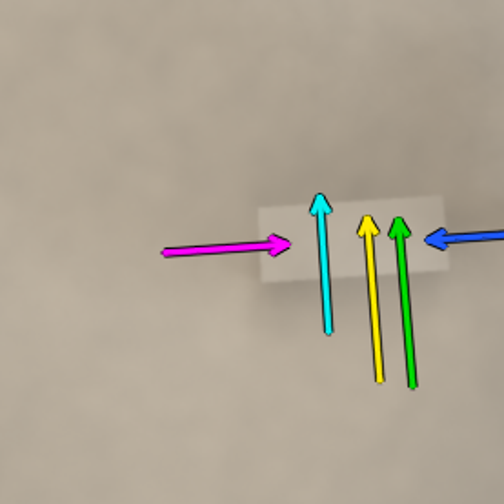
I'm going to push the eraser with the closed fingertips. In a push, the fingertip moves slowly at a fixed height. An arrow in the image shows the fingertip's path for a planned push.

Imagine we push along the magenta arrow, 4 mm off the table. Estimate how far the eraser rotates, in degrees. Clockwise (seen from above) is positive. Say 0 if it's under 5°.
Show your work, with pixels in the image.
The push goes from [165, 252] to [286, 244].
In the image, it goes mostly right.
The center of mass is at [352, 239].
The push's line passes through the center of mass.
Pushing right, through the center of mass, slides it with almost no turn.
Answer: 0
